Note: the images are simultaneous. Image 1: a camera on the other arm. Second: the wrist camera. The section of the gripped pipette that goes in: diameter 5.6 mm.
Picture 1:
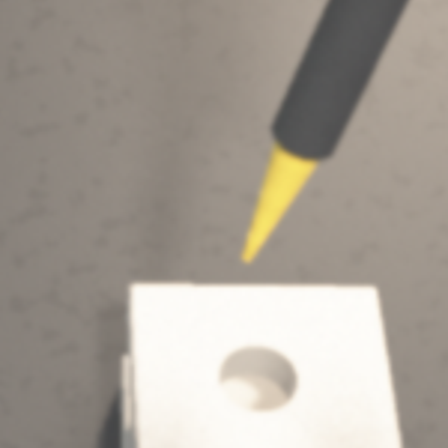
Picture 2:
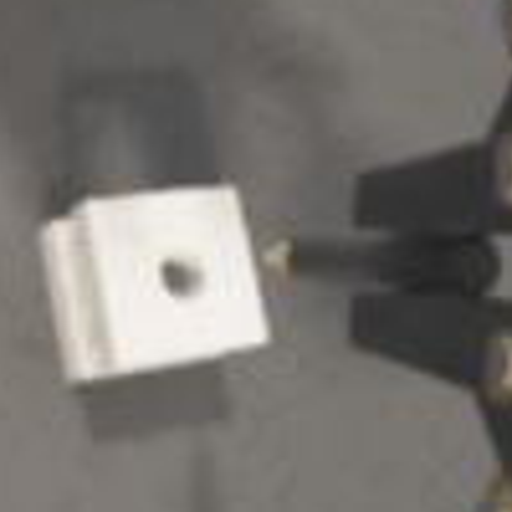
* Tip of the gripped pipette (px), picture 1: [246, 258]
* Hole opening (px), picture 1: [258, 378]
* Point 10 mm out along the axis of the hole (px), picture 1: [268, 333]
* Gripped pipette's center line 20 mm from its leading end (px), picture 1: [309, 123]
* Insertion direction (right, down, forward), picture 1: [-0.08, 0.59, 0.80]
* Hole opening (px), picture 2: [183, 275]
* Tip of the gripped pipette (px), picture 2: [267, 255]
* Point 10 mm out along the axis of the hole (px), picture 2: [209, 265]
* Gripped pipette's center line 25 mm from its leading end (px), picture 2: [321, 258]
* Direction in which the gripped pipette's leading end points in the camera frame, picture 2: [-0.17, -0.04, 0.99]
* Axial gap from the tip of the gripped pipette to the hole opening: 23.2 mm
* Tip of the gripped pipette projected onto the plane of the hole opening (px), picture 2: [203, 280]
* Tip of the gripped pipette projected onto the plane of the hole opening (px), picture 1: [224, 368]
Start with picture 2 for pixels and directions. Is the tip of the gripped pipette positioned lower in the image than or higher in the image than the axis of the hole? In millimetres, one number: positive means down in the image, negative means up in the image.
+2.3
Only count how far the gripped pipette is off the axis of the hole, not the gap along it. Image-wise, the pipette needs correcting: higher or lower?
Higher
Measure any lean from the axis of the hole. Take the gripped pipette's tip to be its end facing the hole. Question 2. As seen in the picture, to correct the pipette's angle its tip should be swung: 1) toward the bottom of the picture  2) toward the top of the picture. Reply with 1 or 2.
1
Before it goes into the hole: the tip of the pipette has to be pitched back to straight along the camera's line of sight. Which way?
Toward the lens
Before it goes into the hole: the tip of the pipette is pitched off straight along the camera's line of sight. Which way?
Away from the lens
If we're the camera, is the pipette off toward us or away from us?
away from us
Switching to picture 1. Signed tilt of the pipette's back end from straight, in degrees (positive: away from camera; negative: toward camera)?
+15°
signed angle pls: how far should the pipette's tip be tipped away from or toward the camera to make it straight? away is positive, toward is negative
+15°
